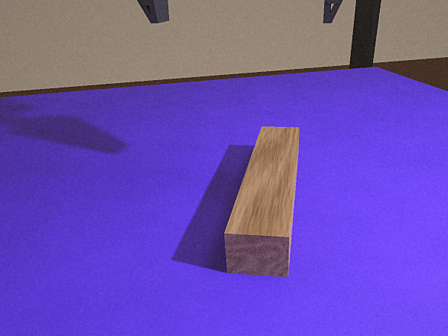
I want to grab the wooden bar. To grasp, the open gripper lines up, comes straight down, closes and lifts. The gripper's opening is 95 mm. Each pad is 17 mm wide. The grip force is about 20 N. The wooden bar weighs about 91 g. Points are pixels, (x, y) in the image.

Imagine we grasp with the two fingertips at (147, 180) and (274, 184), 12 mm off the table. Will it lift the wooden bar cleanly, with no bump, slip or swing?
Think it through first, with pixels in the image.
Way in: a finger hits the wooden bar at (281, 161).
Answer: No.
